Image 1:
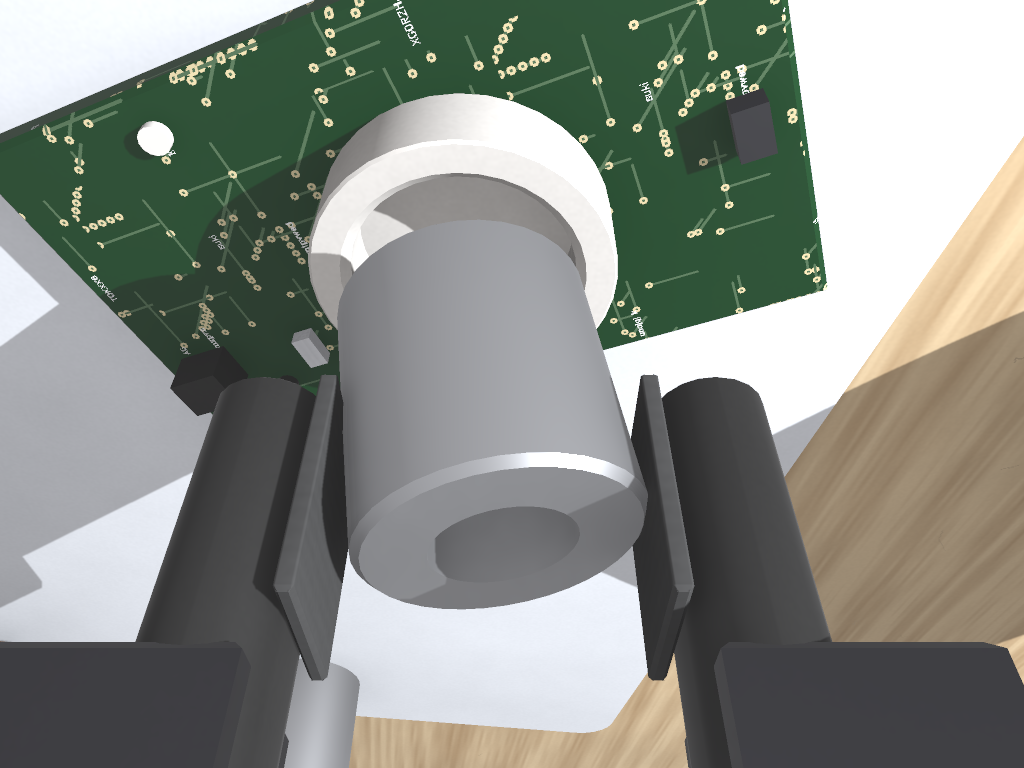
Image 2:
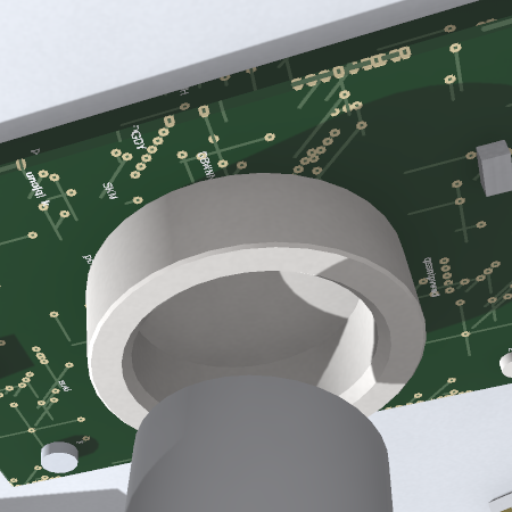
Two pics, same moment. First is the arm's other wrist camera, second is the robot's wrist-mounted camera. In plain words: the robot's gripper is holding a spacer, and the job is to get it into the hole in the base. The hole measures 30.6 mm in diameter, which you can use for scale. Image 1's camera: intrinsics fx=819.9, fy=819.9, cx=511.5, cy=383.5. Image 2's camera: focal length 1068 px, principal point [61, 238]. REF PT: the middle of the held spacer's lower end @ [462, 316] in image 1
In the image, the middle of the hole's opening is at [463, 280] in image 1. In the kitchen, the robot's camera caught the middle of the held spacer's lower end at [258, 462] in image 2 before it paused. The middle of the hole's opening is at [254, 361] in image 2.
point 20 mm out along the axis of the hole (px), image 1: [456, 387]
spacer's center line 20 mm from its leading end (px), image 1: [487, 451]
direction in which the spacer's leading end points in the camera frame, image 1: [-0.17, -0.77, 0.61]
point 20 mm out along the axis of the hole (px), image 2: [277, 503]
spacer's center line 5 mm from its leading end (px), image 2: [257, 496]
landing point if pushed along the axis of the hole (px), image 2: [246, 381]
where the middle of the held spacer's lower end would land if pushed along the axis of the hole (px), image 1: [466, 256]
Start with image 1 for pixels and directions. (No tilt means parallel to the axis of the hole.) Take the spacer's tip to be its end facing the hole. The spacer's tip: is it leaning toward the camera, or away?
toward
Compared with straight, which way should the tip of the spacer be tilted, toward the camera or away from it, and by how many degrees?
Away from the camera, 5°
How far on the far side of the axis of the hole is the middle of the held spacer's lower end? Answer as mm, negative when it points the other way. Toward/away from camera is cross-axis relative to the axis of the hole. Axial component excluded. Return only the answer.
-4.2
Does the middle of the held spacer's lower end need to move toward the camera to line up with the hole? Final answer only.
no
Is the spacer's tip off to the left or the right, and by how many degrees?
The left, 10°
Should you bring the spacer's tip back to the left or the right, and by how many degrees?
The right, 10°
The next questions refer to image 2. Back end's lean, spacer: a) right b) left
b
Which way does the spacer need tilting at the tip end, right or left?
Left
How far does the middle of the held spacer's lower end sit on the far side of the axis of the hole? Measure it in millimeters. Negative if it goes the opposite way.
+3.9
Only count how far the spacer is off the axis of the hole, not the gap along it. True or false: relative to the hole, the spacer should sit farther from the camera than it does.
False
